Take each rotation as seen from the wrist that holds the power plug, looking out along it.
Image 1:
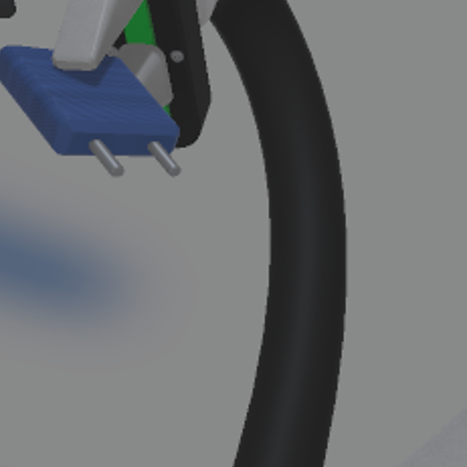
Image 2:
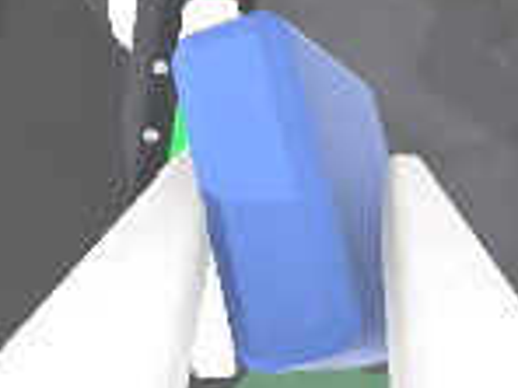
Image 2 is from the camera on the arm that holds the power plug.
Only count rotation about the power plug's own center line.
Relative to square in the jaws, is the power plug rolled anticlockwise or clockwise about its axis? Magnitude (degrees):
18° anticlockwise
